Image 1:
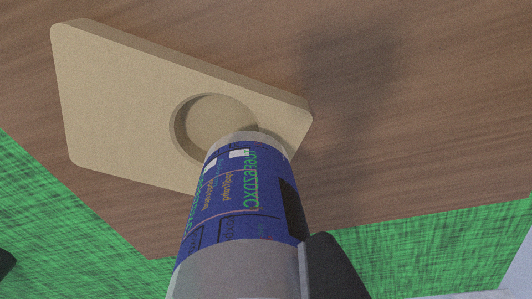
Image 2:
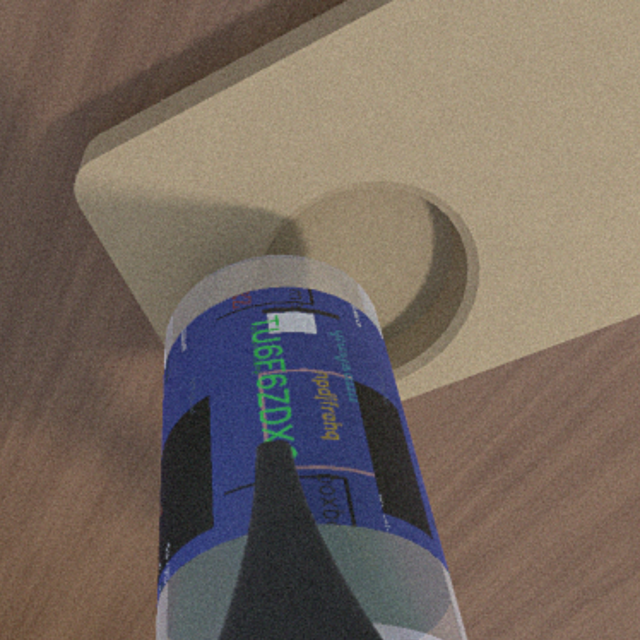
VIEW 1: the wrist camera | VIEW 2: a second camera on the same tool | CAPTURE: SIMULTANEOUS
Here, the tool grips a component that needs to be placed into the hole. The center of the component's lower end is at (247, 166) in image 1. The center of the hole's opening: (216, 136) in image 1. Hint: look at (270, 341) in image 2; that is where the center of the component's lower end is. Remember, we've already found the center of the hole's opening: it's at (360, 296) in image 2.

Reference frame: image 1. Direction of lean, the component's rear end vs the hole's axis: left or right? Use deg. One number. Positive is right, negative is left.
3

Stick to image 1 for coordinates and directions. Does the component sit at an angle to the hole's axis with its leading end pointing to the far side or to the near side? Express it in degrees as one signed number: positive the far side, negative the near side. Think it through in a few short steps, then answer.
Leading end at (247, 166)
50 mm back along its center line: (247, 243)
If it were straight, that would be at (236, 251)
The difference has a component of 9.0 px to the near side
At about 1.53 px/mm, that's 9.0 / 1.53 = 5.9 mm
Its rear end leans asin(5.9 / 50) = 7° that way, so its leading end points to the far side
So: 7

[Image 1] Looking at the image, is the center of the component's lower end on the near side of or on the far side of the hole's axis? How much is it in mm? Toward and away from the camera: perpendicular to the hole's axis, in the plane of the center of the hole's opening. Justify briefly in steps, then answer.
Image 1: leading end at (247, 166), hole at (216, 136)
Image 2: leading end at (270, 341), hole at (360, 296)
Let g be the gap along the axis, d the offset away from image 1's camera, and s the offset to the right in image 1
s ≈ 20.4 mm
In image 1 it looks 10.2 mm out along the axis: 0.58 g + 0.81 d - 0.11 s = 10.2
In image 2 it looks 2.0 mm out along the axis: 0.51 g - 0.85 d + 0.11 s = 2.0
Solving: g = 11.5 mm, d = 7.2 mm
So: 7.2 mm to the far side
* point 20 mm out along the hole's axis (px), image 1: (208, 158)
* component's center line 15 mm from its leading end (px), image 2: (276, 388)
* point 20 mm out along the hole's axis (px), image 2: (376, 344)
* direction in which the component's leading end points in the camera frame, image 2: [-0.01, -0.75, 0.66]
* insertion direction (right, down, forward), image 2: [0.00, -0.66, 0.75]
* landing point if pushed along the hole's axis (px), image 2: (266, 315)
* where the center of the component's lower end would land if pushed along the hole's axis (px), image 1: (249, 154)

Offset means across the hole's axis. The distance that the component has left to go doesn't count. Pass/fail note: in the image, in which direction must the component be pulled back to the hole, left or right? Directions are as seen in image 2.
Right

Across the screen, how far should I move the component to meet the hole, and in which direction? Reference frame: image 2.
21.5 mm to the right
